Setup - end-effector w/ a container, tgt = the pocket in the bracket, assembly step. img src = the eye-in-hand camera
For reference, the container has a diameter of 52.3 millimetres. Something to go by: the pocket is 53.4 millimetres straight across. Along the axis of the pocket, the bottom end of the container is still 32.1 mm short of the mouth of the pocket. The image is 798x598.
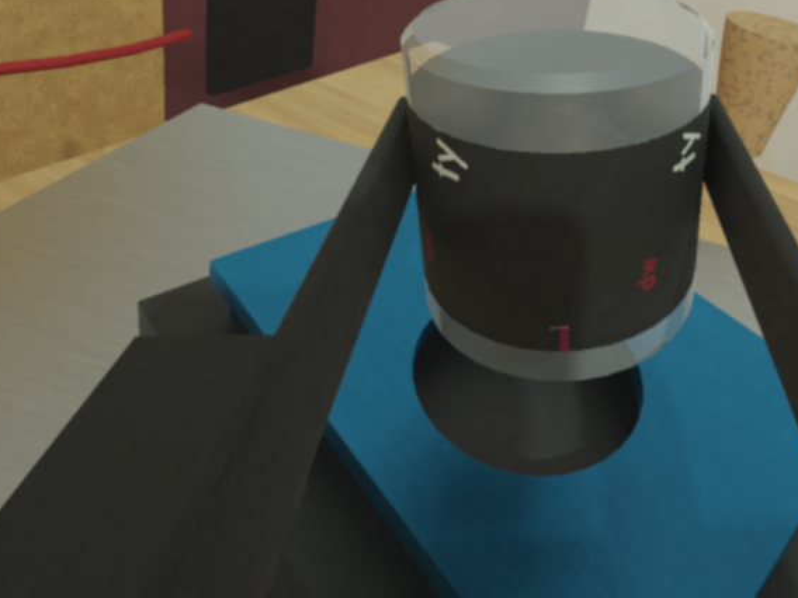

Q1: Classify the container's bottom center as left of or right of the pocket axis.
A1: right

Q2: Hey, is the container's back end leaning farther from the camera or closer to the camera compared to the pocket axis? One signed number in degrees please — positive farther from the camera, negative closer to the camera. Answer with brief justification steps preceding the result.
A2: If it were straight, the container would be seen about 52° from end-on
It's seen about 50° from end-on
Its back end leans 52 - 50 = 2° closer to the camera, so its bottom points farther from the camera
Answer: -2

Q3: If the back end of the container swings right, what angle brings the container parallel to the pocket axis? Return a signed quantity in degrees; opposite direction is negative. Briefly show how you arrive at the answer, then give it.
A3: Bottom at (560, 281)
50 mm back along its center line: (558, 47)
If it were straight, that would be at (614, 50)
The difference has a component of 54.8 px left
At about 5.77 px/mm, that's 54.8 / 5.77 = 9.5 mm
Its back end leans asin(9.5 / 50) = 11° that way, so its bottom points right
Answer: 11

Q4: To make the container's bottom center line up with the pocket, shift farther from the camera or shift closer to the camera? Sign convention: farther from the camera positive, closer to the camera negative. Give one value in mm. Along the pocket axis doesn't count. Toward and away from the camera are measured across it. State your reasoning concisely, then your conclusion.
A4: Bottom at (560, 281), pocket at (530, 365)
Gap along the axis ≈ 32.1 mm
Pushed straight in, it lands at (532, 399)
Its miss has a component of 32.5 px closer to the camera
Scale that way ≈ 3.59 px/mm
Offset = 32.5 / 3.59 = 9.1 mm
Answer: 9.1

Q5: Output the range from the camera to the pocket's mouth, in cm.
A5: 16.7 cm

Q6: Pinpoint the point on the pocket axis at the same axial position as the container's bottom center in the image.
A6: (556, 251)
